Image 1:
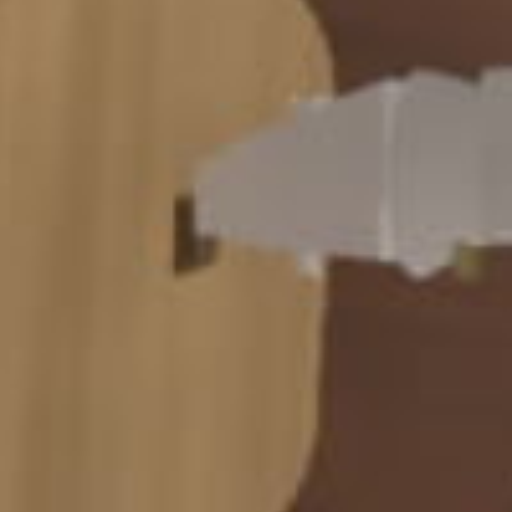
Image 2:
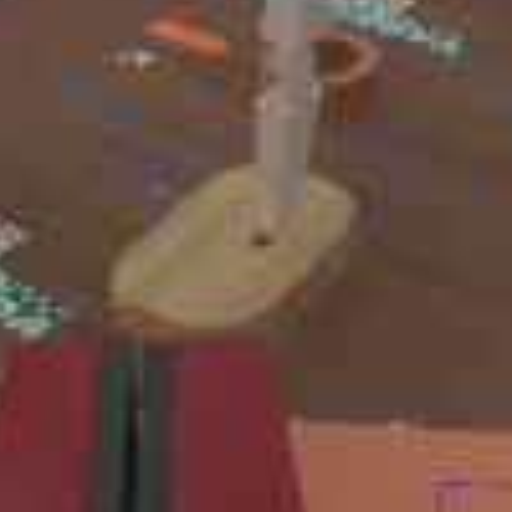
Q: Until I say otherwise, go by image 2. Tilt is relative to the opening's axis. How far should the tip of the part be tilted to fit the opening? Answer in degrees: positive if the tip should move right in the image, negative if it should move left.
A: +8.1°
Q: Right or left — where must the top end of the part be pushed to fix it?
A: It must be pushed to the left.
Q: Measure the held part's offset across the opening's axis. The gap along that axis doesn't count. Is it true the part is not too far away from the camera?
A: No
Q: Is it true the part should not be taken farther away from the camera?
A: Yes
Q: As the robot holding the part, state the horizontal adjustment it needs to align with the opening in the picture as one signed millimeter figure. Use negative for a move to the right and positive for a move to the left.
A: +3 mm
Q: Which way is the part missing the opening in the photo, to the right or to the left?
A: It's missing it to the right.
